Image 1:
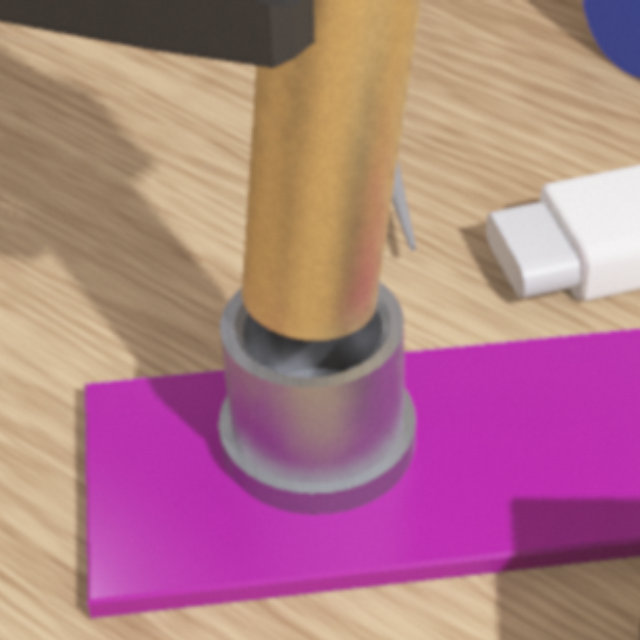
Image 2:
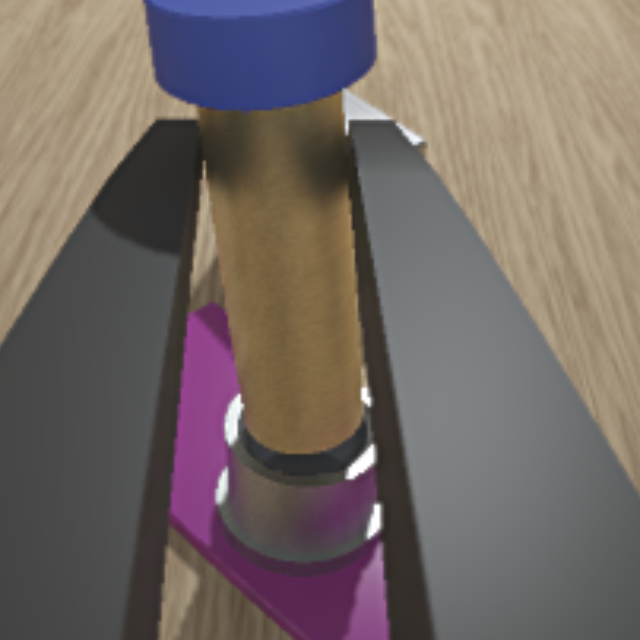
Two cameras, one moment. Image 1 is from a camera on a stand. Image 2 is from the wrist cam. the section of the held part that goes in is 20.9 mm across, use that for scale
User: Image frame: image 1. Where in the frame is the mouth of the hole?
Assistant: (312, 322)
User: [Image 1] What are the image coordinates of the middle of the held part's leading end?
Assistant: (309, 295)
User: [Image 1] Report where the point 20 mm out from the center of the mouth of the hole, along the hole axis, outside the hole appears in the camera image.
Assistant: (307, 221)
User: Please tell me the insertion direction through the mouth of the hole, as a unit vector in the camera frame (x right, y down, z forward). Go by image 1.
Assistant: [0.01, 0.65, 0.76]
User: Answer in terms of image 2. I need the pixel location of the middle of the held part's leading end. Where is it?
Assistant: (303, 411)
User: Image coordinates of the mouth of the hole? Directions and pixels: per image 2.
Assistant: (306, 425)
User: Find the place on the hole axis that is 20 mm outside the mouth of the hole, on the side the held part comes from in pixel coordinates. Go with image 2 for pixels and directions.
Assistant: (310, 348)
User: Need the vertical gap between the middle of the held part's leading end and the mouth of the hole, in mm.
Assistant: 4.7
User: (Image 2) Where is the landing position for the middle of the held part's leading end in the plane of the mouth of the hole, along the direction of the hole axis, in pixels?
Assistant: (303, 428)
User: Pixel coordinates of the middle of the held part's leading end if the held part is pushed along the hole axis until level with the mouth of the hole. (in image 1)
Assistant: (310, 318)
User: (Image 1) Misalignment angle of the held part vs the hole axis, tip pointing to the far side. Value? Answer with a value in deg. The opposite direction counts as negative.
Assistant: -2
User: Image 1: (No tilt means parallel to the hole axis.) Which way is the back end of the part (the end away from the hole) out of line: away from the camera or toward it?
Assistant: Away from the camera
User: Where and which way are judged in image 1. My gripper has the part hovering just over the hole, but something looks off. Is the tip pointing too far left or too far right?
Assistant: Too far left.
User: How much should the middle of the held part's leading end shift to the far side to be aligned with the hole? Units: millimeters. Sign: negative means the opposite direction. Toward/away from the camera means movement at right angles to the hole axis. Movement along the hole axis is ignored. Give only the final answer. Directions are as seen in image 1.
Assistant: -1.0
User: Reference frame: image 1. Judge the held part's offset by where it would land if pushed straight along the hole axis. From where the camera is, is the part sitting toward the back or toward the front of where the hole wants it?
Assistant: back
